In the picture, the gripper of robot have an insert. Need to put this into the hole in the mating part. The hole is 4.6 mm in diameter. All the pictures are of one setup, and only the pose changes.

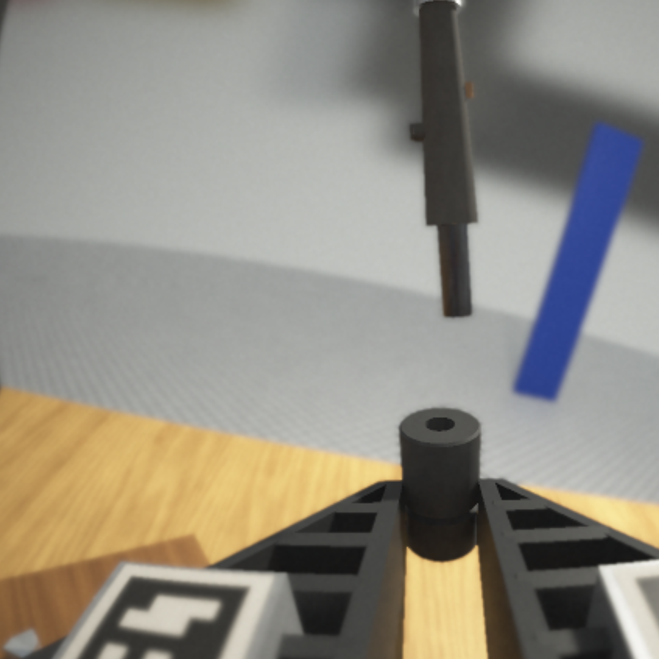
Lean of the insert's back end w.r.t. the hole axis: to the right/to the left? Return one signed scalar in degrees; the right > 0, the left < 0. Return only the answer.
-3.5

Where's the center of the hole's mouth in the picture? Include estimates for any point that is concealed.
(439, 423)

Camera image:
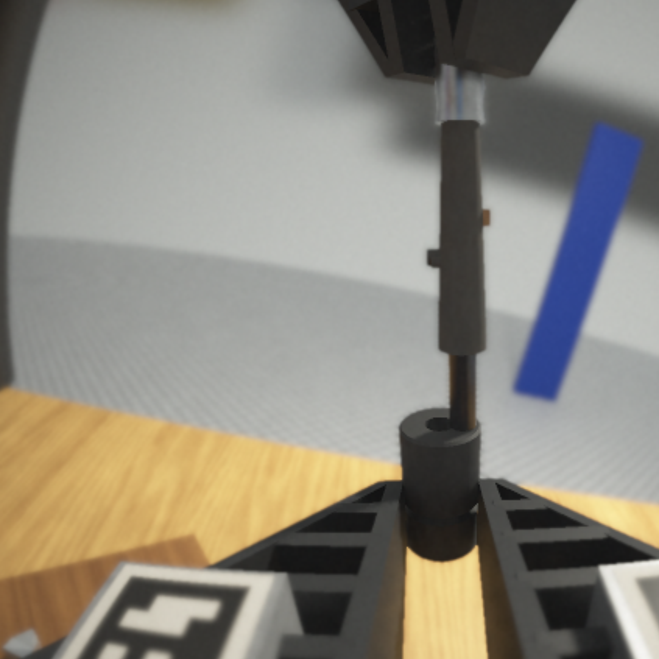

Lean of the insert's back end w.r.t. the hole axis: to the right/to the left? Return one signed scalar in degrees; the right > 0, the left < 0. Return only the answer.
-0.8

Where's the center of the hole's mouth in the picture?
(439, 423)

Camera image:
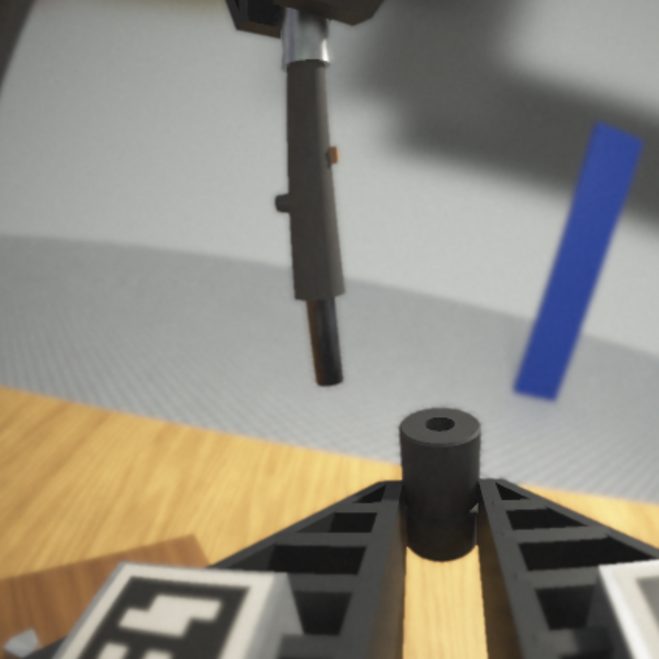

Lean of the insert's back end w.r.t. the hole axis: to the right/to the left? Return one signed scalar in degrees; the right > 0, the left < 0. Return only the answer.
-1.5

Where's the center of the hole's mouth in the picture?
(439, 423)

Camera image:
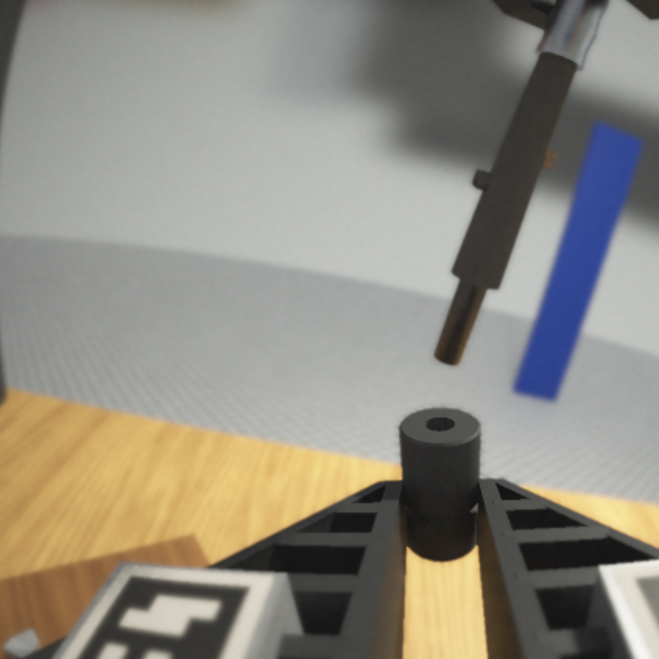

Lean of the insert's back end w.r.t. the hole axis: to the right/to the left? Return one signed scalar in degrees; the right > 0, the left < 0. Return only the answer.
+18.3

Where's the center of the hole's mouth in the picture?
(439, 423)

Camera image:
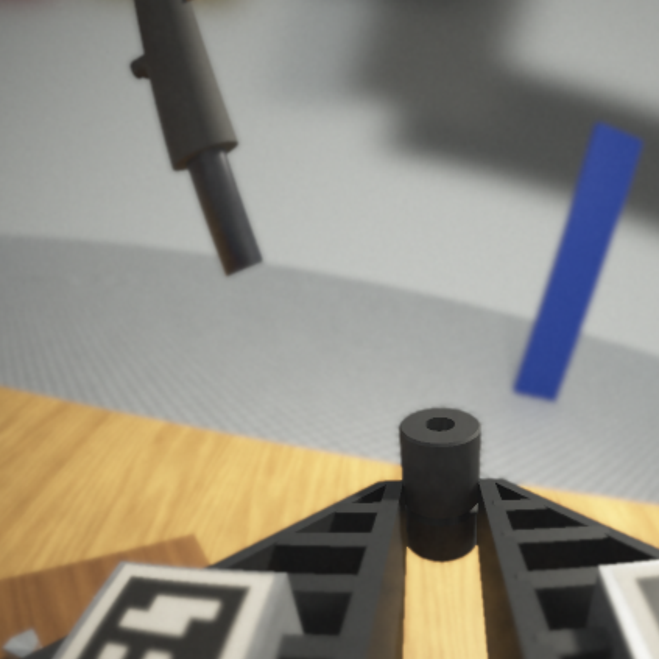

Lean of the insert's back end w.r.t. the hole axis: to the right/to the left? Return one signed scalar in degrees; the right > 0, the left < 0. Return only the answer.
-15.7

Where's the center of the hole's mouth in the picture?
(439, 423)
